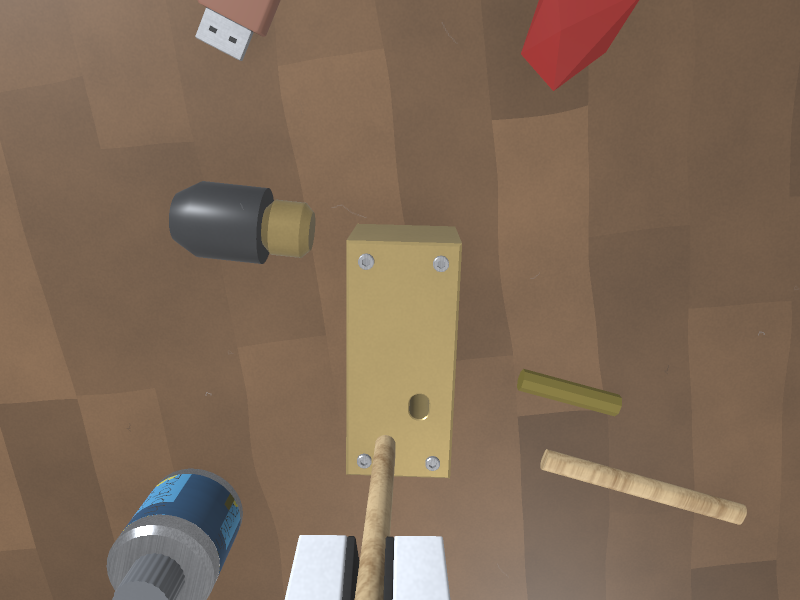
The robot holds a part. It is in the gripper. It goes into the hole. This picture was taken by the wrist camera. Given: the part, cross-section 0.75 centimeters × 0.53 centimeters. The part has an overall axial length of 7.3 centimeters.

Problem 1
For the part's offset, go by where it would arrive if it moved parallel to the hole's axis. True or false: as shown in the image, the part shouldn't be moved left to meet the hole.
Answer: True
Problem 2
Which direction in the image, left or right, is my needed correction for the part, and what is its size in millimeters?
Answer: Right, 8.7 mm
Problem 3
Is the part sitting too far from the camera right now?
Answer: Yes
